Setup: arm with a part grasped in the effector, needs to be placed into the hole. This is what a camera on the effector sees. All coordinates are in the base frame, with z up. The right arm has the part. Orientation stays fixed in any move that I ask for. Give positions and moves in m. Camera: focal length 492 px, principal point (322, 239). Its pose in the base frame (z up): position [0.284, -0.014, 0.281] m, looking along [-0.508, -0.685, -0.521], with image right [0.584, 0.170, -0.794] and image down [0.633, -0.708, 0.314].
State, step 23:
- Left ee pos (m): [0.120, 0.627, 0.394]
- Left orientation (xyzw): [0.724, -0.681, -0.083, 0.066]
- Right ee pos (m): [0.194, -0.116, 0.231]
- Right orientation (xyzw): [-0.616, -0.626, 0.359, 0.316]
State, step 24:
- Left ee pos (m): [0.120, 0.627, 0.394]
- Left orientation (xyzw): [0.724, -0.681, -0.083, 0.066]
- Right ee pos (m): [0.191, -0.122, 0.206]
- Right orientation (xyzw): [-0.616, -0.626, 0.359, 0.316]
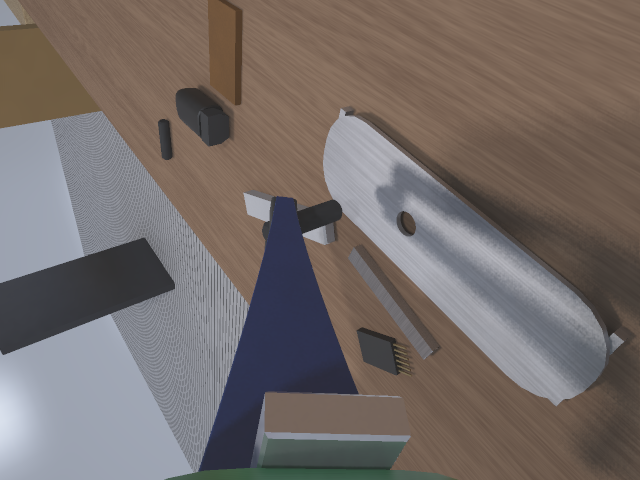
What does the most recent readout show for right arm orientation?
[-0.616, -0.626, 0.359, 0.316]

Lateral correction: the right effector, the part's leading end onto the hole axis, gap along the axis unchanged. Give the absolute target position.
[0.208, -0.122, 0.206]
